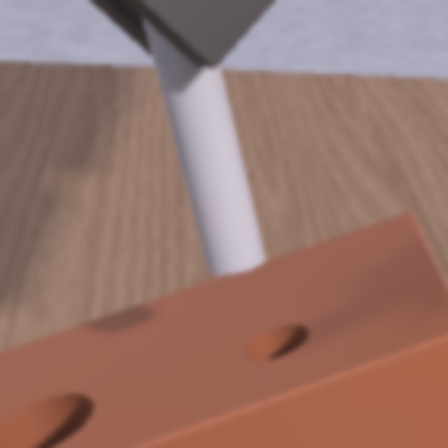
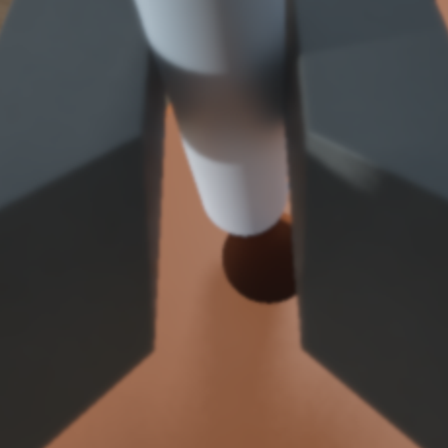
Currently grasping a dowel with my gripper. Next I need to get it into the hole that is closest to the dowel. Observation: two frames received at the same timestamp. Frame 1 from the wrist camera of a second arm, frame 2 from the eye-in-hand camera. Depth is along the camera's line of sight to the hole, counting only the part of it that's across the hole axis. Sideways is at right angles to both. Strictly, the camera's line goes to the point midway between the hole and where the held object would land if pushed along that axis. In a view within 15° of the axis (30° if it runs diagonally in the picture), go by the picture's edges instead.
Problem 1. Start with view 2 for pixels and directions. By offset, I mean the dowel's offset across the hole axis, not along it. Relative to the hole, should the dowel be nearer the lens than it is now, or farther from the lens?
Nearer

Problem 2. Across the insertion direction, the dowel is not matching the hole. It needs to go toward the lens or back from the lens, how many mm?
Toward the lens, 2 mm.

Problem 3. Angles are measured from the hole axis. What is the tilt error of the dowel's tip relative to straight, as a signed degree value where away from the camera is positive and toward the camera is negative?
+9°

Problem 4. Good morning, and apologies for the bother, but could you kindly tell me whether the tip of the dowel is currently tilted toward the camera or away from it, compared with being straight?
Away

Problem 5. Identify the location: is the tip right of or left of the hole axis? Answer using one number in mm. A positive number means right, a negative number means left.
-1

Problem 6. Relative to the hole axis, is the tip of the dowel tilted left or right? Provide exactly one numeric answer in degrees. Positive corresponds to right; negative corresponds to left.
0

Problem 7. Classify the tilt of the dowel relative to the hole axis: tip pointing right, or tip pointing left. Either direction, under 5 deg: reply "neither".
neither
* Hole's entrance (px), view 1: (277, 342)
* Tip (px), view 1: (236, 264)
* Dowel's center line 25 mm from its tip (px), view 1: (188, 71)
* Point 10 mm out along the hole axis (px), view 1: (250, 278)
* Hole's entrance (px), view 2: (269, 256)
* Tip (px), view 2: (244, 191)
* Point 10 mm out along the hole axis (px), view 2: (263, 219)
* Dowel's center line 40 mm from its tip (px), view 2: (220, 46)
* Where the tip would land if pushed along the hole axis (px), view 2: (254, 242)
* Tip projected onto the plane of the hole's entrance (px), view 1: (272, 350)
